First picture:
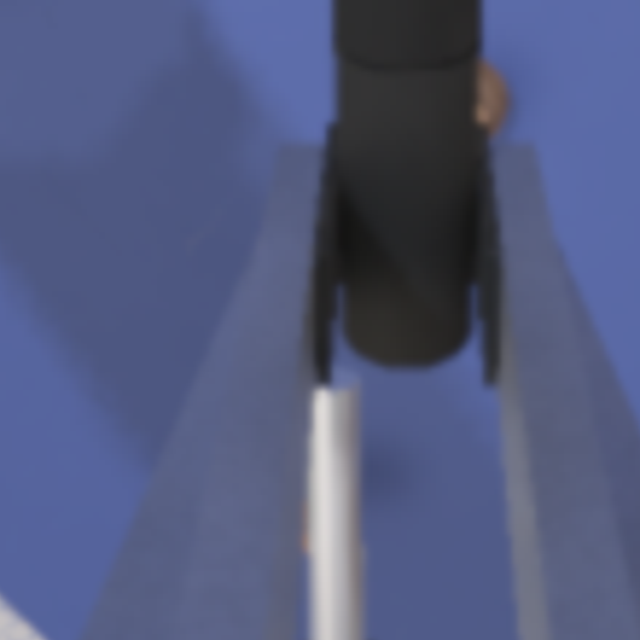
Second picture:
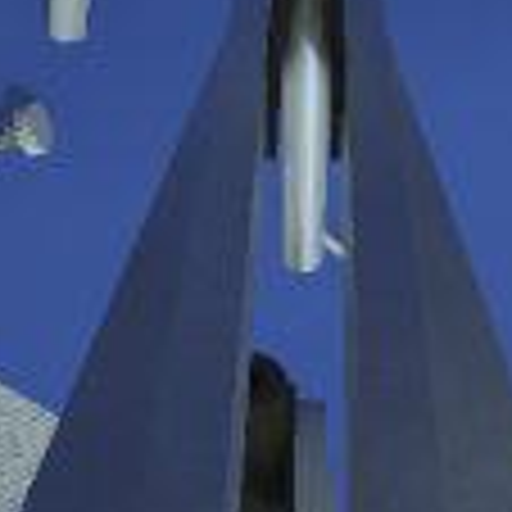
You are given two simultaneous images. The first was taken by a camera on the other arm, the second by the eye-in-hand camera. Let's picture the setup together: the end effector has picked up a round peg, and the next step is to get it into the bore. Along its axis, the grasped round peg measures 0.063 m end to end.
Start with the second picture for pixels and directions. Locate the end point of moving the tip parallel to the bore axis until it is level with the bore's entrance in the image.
[300, 339]
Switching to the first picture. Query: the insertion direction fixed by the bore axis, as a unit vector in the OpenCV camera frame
[0.00, -0.83, -0.55]
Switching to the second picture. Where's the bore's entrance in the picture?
[241, 379]
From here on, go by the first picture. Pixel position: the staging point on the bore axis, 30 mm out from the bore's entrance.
[407, 548]
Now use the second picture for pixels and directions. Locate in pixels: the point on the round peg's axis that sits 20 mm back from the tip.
[304, 154]
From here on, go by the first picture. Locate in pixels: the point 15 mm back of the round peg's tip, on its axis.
[335, 508]
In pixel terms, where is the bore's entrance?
[407, 328]
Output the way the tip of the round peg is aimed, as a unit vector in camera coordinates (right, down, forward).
[-0.01, -0.95, -0.30]
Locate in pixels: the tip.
[332, 379]
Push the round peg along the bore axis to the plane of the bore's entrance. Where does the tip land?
[328, 271]
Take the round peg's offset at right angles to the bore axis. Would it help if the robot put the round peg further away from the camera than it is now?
No
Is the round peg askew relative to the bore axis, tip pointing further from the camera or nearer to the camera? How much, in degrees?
16° further
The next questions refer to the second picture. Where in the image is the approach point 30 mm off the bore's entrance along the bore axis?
[243, 188]
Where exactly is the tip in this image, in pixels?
[302, 255]
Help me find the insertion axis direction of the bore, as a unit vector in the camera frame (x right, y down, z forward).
[-0.03, 0.92, 0.39]
